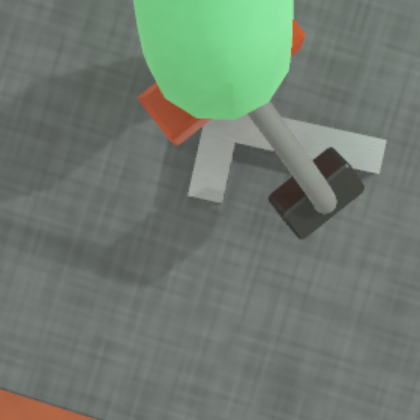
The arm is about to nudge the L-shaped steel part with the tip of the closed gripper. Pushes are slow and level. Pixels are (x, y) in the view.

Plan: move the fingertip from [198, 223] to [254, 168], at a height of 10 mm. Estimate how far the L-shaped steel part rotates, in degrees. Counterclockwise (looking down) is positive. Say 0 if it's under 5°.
0
